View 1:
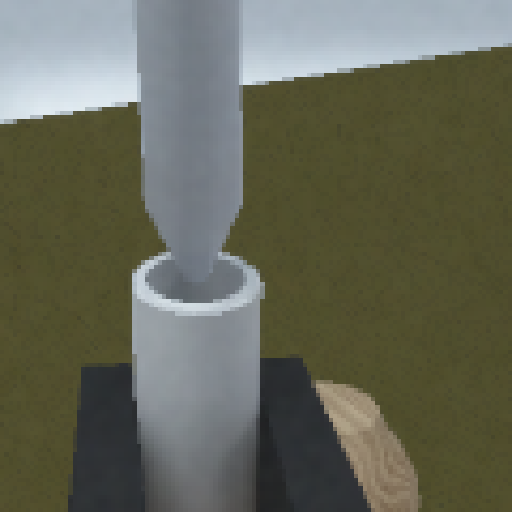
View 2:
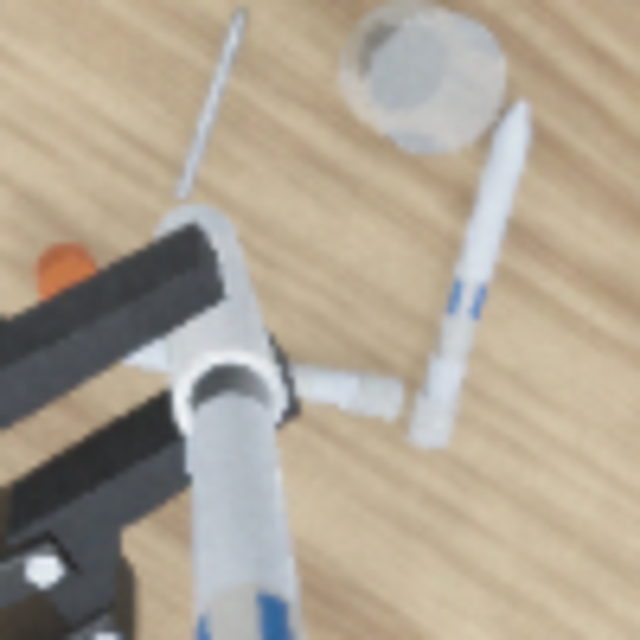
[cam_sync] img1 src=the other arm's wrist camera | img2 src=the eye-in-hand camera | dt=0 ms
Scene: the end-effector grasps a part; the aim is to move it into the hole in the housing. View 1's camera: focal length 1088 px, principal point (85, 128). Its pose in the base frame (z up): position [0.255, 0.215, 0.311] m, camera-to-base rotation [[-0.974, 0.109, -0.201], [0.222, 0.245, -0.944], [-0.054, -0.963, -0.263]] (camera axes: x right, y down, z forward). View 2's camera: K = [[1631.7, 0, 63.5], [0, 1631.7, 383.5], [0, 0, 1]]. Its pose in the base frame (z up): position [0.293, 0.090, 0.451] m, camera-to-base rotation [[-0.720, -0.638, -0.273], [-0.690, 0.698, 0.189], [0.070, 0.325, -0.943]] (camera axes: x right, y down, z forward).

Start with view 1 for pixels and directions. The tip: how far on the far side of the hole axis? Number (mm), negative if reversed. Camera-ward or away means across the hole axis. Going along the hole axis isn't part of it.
-0.1
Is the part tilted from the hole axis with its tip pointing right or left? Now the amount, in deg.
Right, 1°
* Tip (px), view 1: (195, 276)
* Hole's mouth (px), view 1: (195, 277)
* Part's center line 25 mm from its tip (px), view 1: (188, 47)
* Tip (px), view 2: (228, 402)
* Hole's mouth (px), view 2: (229, 401)
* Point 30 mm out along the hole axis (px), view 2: (255, 515)
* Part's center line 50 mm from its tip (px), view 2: (248, 616)
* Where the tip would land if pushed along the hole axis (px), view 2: (228, 402)
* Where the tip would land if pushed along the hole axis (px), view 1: (195, 278)
